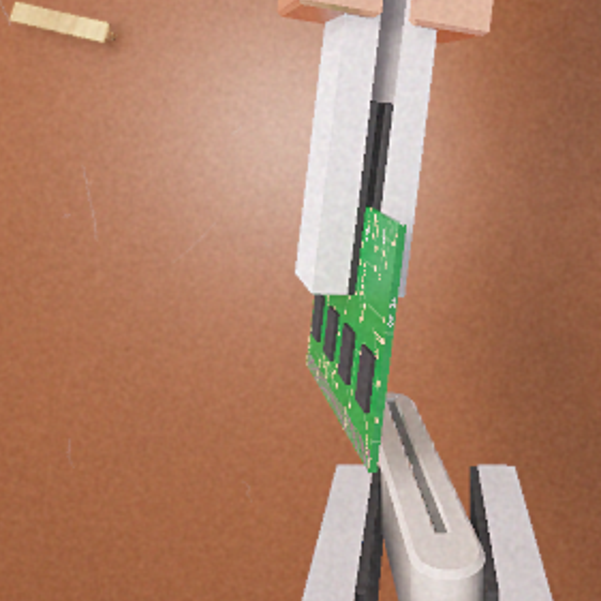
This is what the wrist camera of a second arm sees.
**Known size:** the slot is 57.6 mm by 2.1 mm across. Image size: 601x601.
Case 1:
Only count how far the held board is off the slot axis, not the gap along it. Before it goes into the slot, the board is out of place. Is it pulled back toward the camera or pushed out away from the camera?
Pushed out
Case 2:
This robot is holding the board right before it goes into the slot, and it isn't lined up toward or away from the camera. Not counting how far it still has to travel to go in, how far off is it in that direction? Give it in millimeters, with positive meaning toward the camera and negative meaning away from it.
-8.8 mm
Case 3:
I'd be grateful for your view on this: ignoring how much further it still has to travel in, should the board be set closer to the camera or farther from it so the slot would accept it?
closer
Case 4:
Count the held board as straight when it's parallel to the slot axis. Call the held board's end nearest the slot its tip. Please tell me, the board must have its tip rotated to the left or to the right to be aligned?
To the right.
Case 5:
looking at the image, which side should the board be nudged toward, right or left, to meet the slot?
right
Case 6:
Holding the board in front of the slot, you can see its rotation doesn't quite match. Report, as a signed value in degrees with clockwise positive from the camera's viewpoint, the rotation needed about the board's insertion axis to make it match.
+10 degrees
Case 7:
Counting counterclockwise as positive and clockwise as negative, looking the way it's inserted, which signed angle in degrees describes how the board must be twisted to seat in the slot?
-10°
